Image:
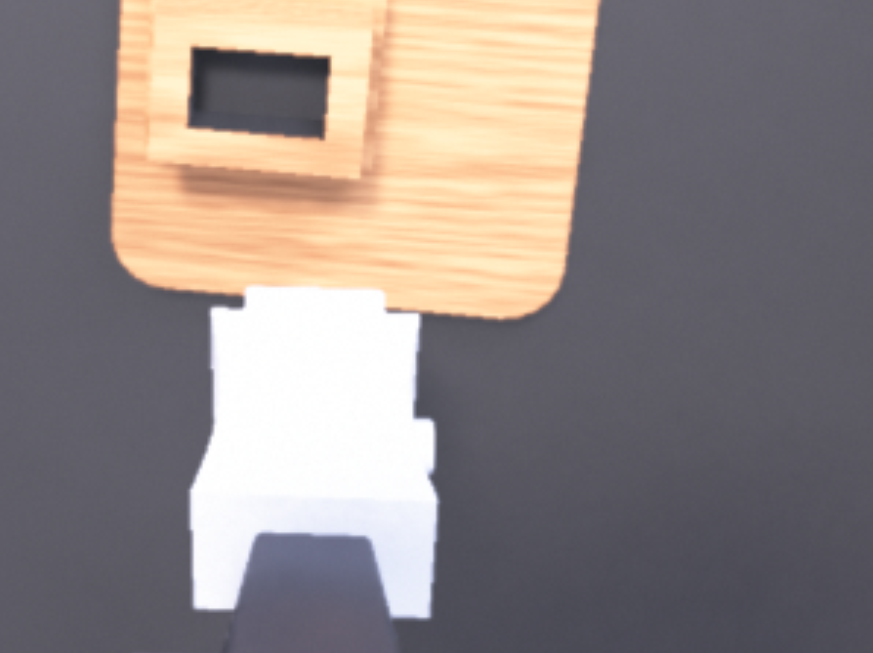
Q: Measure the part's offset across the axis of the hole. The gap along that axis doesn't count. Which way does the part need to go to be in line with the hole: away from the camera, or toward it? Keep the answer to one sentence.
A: It needs to go toward the camera.

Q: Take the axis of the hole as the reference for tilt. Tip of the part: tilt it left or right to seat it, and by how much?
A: Right by 2.8°

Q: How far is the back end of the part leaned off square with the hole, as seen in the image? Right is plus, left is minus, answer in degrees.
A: 2.8°

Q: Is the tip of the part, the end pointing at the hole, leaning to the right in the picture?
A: No

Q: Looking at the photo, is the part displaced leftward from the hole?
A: No

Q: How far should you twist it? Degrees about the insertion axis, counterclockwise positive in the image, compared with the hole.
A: -3.1

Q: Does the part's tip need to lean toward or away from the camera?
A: It needs to lean away from the camera.
